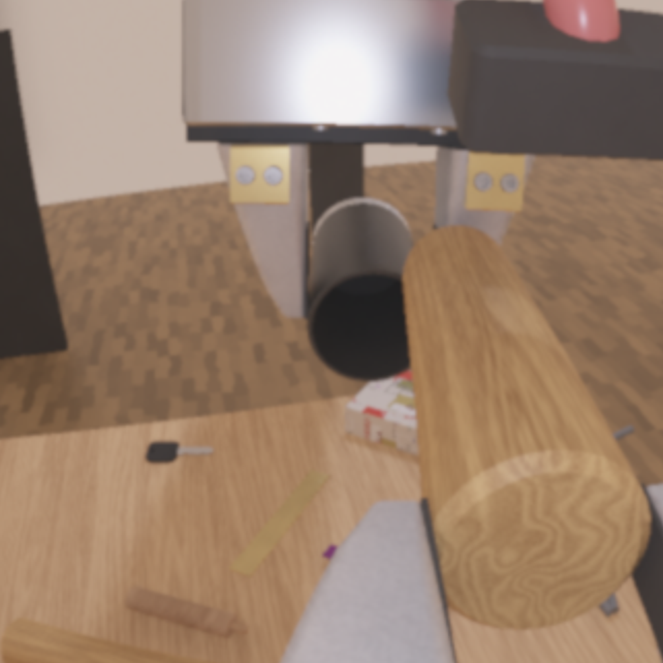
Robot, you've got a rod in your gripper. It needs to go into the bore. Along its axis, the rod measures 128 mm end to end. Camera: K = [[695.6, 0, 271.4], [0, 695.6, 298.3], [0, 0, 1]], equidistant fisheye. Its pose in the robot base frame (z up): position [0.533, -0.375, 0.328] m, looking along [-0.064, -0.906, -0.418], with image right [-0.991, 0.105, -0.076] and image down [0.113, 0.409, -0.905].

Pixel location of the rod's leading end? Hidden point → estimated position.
(455, 275)
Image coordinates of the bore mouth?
(371, 328)
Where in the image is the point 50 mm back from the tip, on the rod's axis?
(477, 338)
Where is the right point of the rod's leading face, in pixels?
(499, 264)
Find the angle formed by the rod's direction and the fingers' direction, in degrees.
14 degrees
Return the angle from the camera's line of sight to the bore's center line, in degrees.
29 degrees
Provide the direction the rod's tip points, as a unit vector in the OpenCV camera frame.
[0.15, -0.32, 0.93]
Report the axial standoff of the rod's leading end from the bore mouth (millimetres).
2.1 mm
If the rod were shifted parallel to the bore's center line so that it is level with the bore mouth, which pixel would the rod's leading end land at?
(454, 272)
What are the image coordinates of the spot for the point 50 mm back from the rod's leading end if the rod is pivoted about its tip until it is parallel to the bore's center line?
(488, 362)
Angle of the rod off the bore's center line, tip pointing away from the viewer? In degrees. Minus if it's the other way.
+8
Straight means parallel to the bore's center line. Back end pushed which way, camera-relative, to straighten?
Away from the camera.
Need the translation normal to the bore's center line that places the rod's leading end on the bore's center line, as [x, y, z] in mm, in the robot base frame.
[25.0, -4.9, -18.1]
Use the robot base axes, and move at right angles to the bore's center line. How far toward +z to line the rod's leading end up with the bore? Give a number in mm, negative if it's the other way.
-18.1
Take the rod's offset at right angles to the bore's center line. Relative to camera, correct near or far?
Far
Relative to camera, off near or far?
Near
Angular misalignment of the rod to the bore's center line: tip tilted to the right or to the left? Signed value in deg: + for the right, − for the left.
+2
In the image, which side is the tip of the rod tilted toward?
Right
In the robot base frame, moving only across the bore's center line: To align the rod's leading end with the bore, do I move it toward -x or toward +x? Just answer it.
+x
